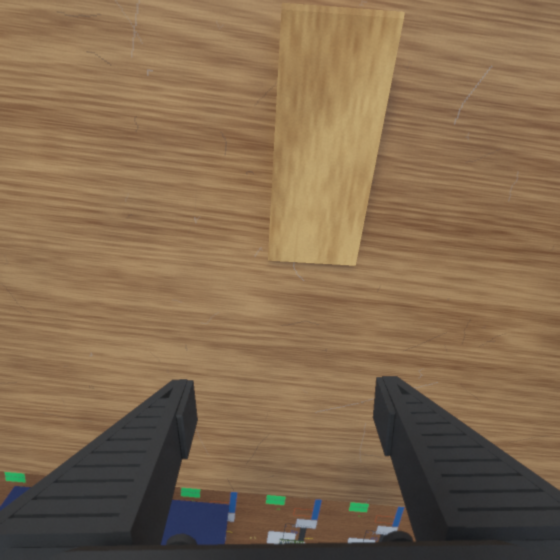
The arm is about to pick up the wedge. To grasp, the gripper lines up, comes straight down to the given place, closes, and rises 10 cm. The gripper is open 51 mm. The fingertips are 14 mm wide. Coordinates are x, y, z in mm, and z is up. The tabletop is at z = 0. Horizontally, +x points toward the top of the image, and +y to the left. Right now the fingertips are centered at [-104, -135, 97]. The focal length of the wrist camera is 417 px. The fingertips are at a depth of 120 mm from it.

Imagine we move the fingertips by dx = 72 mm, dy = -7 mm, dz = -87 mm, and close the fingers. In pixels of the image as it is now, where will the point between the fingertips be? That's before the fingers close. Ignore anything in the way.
[300, 123]

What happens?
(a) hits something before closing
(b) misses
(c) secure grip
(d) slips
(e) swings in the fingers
a

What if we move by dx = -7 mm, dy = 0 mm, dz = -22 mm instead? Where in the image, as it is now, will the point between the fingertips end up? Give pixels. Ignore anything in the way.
[283, 375]

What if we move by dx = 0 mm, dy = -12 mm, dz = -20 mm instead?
[320, 359]
